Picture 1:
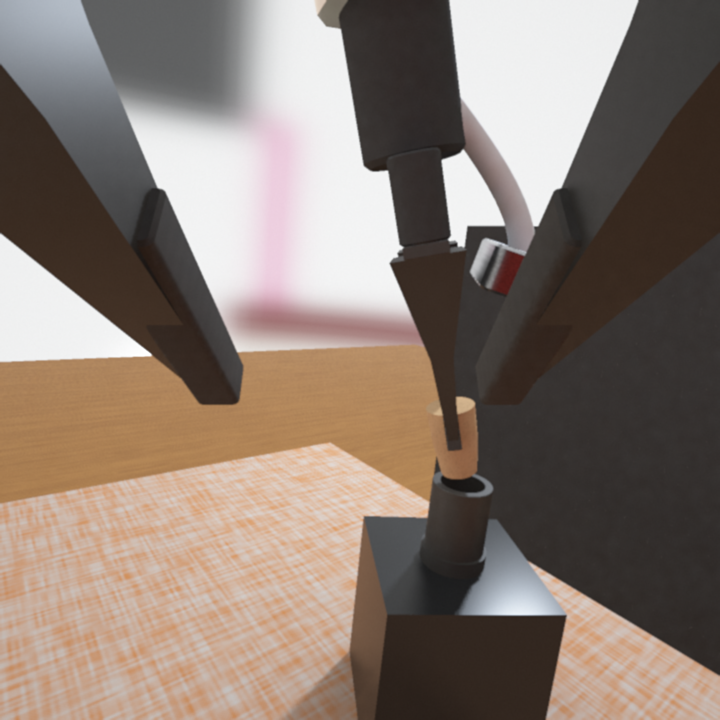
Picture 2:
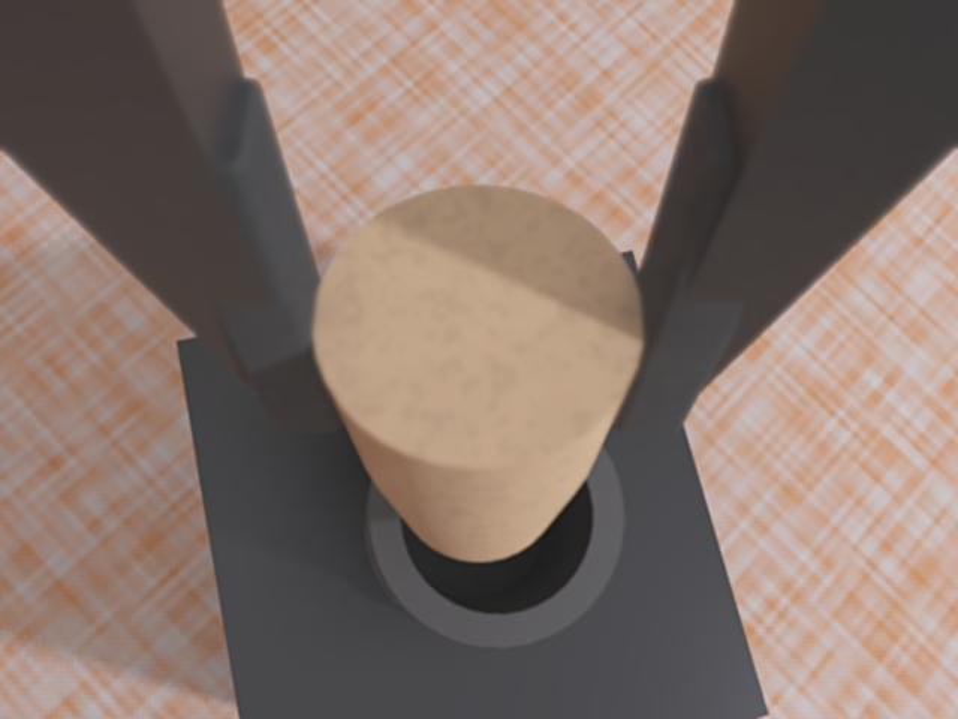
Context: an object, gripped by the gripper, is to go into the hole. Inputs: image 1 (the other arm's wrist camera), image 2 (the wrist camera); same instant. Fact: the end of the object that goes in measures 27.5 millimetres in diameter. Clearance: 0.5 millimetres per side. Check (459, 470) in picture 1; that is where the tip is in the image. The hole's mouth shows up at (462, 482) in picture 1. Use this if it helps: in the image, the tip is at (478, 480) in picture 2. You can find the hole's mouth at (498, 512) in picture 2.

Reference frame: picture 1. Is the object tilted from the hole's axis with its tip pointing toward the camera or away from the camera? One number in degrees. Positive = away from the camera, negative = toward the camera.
8

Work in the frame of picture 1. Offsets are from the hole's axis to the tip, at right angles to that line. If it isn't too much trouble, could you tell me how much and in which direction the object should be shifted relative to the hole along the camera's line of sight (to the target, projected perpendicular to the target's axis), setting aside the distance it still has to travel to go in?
4.3 mm away from the camera

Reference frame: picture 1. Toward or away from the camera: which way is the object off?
Toward the camera

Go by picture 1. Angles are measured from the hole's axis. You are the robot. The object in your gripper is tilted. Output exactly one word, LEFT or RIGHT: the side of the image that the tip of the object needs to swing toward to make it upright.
LEFT

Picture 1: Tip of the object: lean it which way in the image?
Left
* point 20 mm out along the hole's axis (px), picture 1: (467, 453)
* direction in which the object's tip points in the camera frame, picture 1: [0.18, 0.95, 0.25]
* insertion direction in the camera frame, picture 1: [-0.09, 0.98, 0.20]
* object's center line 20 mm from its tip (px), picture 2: (478, 420)
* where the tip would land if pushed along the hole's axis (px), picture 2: (472, 486)
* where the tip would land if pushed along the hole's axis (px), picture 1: (457, 484)

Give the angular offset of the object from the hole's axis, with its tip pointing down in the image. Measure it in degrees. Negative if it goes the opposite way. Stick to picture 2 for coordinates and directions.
15
